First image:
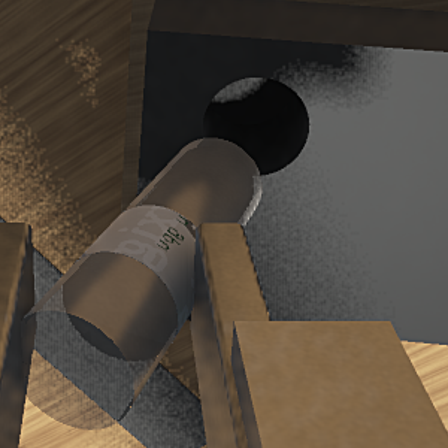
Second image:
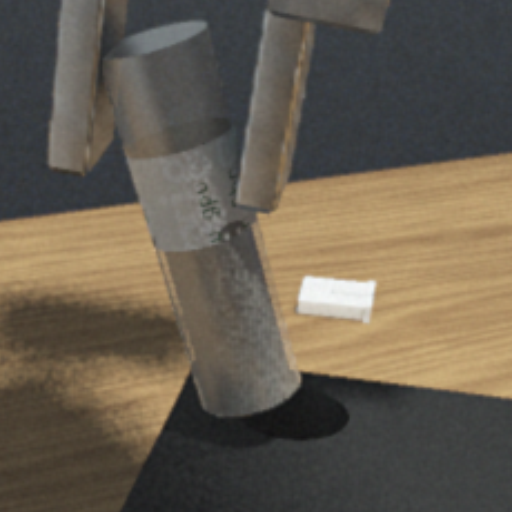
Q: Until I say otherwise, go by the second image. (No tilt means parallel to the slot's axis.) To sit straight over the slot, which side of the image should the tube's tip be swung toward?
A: Left
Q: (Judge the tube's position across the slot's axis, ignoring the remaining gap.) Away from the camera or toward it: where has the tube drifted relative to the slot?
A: Toward it
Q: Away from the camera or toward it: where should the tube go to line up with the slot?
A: Away from it
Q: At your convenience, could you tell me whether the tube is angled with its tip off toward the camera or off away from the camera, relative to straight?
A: Toward
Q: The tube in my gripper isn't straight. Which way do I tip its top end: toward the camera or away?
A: Toward the camera.
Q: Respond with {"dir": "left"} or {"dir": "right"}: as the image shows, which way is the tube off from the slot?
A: {"dir": "left"}
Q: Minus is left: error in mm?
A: -8 mm
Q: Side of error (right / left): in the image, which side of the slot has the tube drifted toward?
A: Left
